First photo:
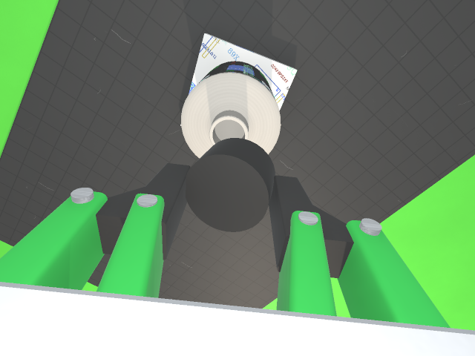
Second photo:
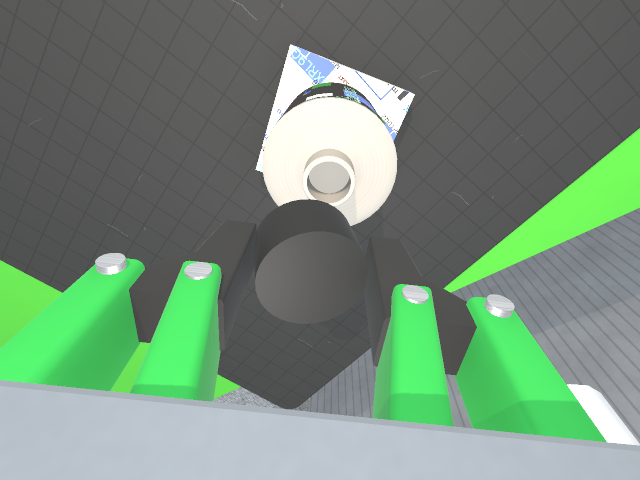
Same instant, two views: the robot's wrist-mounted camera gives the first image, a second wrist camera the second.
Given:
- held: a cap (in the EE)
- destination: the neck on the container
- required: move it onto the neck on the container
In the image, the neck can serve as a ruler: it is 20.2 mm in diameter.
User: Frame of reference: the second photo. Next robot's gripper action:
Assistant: Swing the cap's tail end 13 degrees left, pivoting on its leading end. Move the cap 0.006 m right and 0.002 m to the near side. Then push it straight on.
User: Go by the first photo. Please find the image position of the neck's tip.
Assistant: (228,135)
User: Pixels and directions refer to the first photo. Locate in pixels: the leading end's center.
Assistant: (238,173)
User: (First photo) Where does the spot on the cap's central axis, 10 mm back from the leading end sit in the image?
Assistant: (230,186)
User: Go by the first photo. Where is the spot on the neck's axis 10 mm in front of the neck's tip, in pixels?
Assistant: (227,142)
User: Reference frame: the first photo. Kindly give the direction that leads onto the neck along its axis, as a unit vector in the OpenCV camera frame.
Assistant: [0.04, -0.48, 0.88]
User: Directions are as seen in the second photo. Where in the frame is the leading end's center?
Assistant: (303,243)
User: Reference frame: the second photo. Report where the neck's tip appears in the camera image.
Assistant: (328,183)
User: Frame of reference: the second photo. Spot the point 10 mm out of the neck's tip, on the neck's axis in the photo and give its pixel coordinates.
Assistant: (328,192)
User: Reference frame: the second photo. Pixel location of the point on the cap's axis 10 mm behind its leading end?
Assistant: (309,265)
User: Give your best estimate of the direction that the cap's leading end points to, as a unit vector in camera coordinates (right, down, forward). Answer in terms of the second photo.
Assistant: [-0.18, -0.51, 0.84]
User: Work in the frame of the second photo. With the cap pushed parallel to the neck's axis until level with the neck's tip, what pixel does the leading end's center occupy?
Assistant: (312,186)
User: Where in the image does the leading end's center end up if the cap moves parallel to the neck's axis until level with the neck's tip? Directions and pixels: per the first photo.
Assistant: (240,132)
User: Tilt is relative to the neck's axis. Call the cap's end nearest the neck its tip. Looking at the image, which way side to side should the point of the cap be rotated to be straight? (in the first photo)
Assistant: Left
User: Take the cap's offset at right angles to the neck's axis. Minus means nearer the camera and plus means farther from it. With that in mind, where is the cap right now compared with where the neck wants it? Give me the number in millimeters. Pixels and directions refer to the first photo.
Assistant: -2 mm
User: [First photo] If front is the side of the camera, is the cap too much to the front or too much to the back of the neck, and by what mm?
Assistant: Too much to the front, 2 mm.
